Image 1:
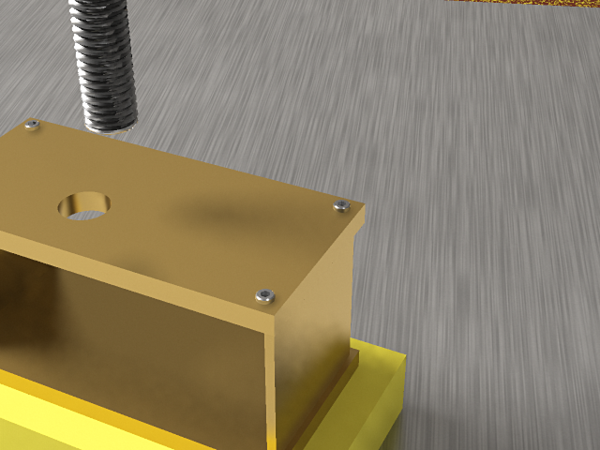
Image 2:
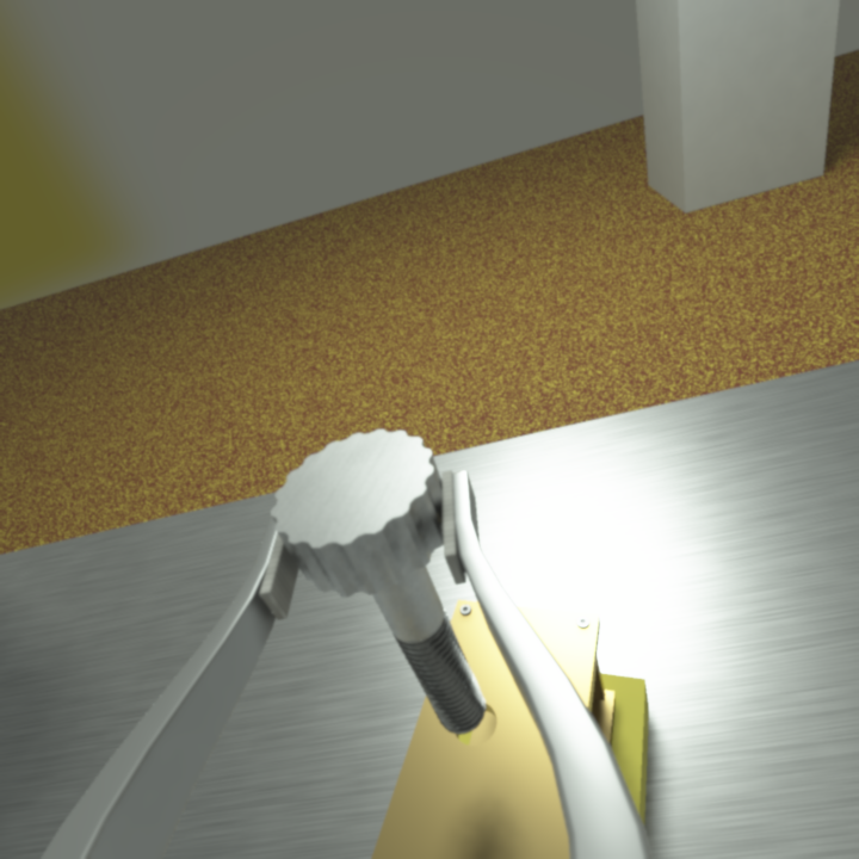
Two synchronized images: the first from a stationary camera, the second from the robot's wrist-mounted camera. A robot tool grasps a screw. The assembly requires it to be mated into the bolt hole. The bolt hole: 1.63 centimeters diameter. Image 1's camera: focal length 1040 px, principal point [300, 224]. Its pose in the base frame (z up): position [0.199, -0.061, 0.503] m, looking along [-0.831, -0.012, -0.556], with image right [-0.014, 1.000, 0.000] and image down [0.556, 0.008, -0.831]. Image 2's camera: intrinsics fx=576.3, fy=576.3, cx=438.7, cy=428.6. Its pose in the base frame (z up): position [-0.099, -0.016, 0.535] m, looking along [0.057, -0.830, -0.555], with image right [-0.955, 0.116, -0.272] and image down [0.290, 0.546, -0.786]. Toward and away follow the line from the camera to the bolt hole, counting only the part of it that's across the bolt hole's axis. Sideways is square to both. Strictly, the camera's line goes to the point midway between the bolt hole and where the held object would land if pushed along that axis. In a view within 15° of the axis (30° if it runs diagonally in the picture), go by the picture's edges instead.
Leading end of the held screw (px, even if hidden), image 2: [462, 711]
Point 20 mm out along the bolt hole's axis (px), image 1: [76, 148]
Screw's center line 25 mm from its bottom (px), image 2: [441, 667]
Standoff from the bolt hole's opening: 28.2 mm
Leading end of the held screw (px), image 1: [111, 122]
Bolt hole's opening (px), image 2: [475, 722]
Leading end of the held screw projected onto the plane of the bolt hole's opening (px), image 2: [482, 752]
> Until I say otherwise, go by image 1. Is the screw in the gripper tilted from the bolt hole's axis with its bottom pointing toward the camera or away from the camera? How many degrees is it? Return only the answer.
0.0°
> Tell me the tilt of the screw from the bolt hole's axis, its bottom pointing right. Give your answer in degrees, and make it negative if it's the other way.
0.0
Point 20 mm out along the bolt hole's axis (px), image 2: [461, 693]
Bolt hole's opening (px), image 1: [84, 205]
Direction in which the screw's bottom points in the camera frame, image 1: [0.00, 0.83, 0.56]
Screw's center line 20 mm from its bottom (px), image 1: [104, 59]
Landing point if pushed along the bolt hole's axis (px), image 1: [121, 204]
